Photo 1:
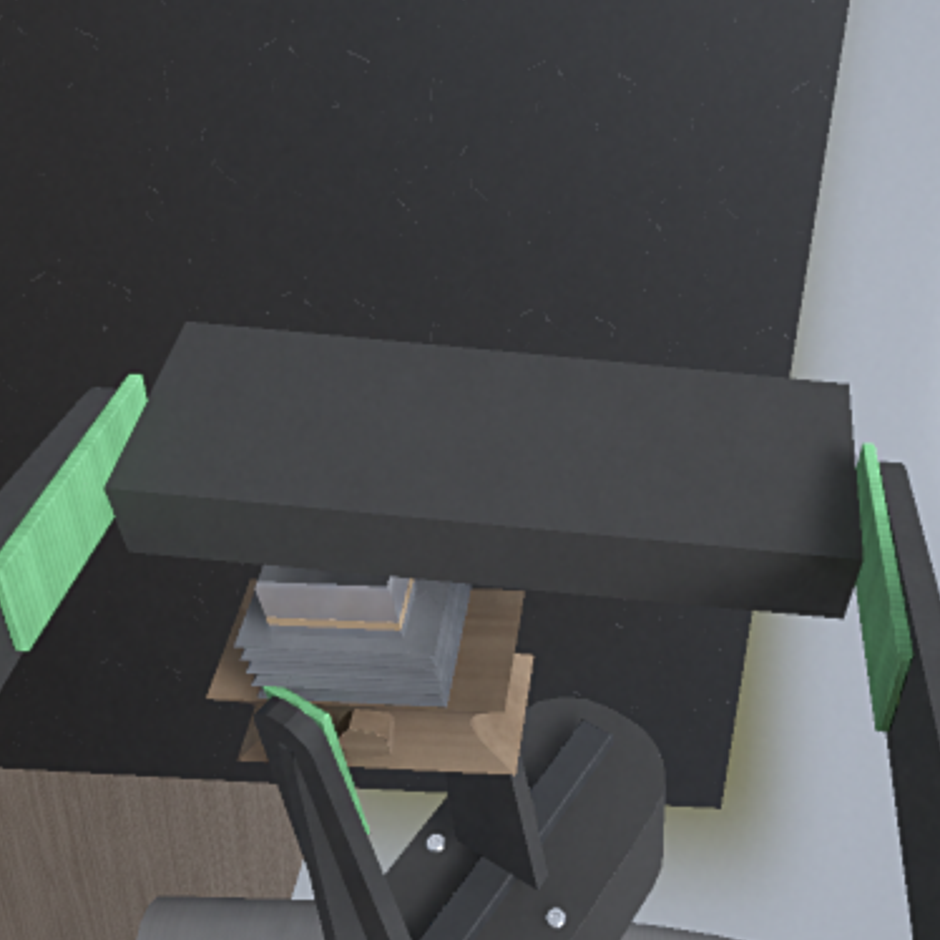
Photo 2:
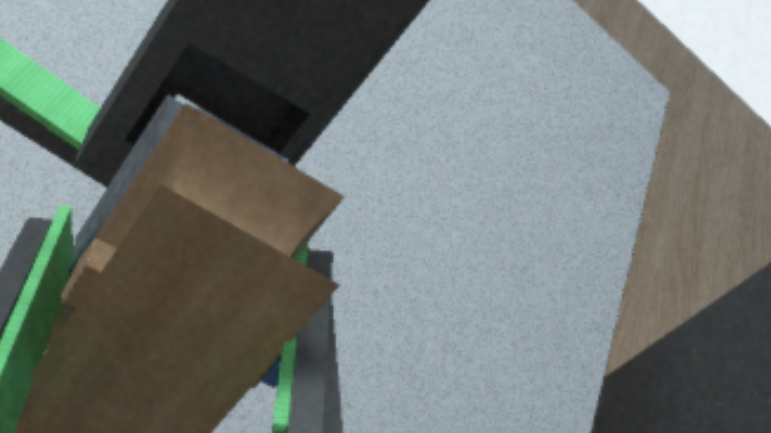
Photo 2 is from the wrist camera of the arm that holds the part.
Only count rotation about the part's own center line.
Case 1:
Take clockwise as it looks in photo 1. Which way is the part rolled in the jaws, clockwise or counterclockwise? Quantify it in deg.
Counterclockwise, 28°

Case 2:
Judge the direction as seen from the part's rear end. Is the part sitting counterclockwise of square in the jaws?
No

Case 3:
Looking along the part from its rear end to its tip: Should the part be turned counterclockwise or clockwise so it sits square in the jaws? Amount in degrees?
Counterclockwise, 28°

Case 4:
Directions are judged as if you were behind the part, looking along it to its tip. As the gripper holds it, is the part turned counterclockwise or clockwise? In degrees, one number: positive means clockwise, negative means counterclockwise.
28
